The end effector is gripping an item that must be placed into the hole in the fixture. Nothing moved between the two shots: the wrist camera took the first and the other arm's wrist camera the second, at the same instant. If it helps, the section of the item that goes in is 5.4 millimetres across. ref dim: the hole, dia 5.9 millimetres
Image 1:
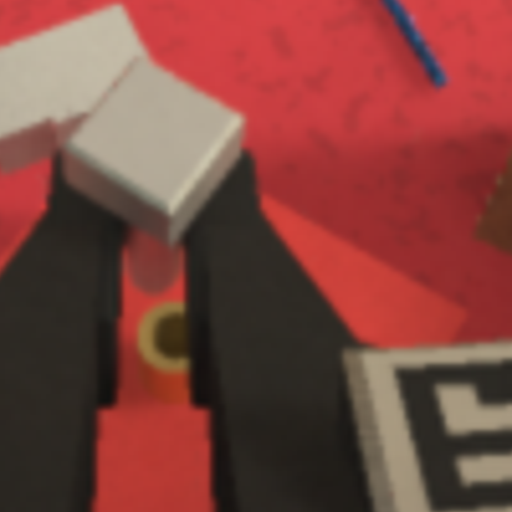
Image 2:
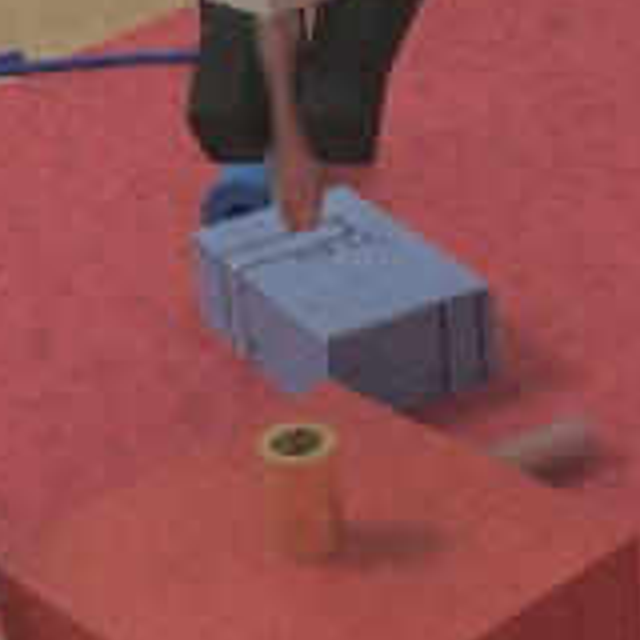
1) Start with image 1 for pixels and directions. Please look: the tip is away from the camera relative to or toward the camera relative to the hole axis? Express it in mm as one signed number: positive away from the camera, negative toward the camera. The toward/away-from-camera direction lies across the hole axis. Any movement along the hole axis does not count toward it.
-2.6

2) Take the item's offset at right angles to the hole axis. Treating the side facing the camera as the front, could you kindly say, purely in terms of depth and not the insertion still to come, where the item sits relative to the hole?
In front of it

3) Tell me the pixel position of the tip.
(153, 278)

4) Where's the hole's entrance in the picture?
(176, 336)

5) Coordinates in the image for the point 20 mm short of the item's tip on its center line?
(153, 197)

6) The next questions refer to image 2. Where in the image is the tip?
(302, 225)

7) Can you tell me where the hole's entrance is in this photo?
(297, 442)

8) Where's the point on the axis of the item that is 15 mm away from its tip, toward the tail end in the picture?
(287, 94)

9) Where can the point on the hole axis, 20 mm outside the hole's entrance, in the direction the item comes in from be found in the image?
(278, 286)

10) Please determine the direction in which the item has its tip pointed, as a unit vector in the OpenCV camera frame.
[0.08, 0.85, 0.52]

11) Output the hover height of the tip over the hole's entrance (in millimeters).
26.1

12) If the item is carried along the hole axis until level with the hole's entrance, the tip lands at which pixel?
(325, 431)

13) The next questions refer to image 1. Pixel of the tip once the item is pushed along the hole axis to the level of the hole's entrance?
(153, 356)
